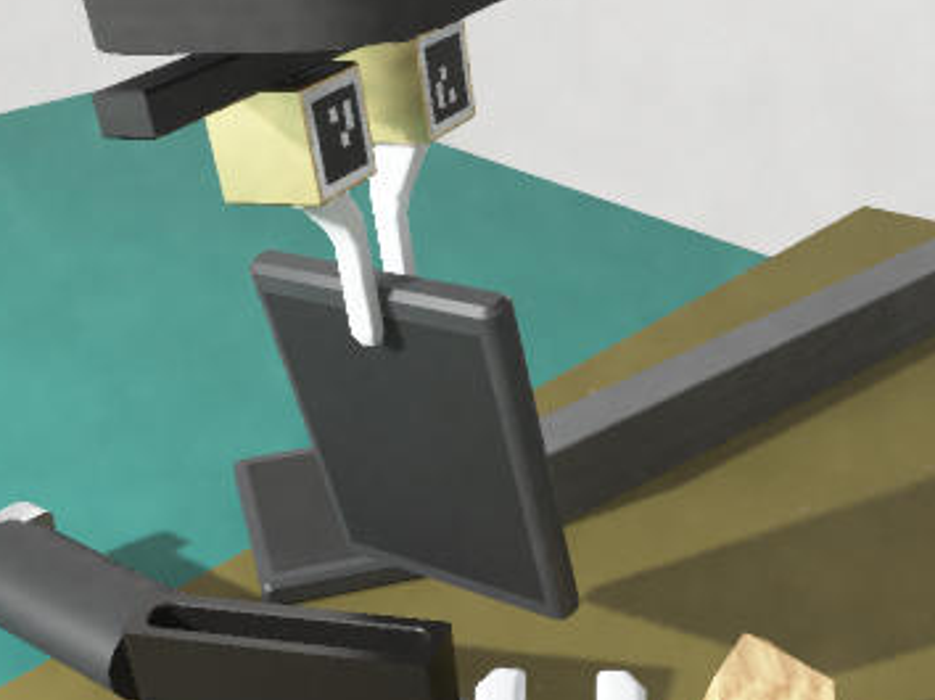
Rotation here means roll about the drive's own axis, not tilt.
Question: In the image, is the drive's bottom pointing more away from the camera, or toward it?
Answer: Away

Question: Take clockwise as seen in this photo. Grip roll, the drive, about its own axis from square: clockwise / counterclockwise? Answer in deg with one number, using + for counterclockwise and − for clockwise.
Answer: -11
